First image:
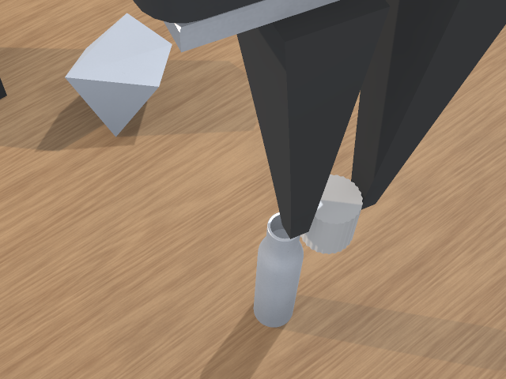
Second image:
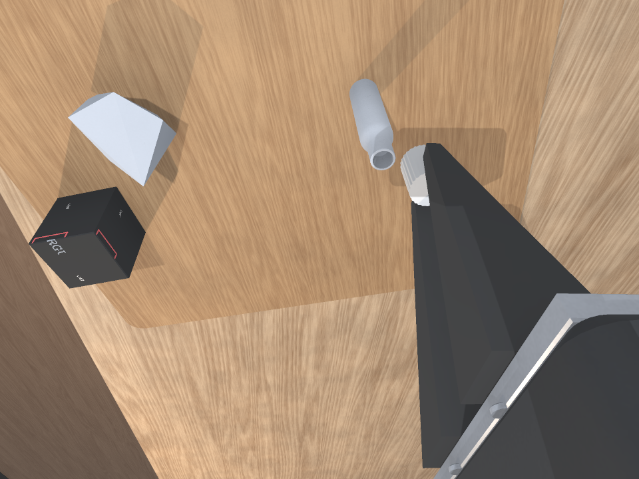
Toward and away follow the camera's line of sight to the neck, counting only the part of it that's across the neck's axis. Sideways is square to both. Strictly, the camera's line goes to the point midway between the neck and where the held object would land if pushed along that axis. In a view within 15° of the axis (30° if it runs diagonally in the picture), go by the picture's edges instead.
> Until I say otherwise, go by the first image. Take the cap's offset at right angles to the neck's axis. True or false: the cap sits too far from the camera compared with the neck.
False

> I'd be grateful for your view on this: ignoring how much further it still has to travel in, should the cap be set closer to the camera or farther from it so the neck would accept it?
farther

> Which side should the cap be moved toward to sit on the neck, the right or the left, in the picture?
left

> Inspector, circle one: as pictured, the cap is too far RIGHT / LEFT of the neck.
Right

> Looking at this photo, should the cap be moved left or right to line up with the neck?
It should be moved left.
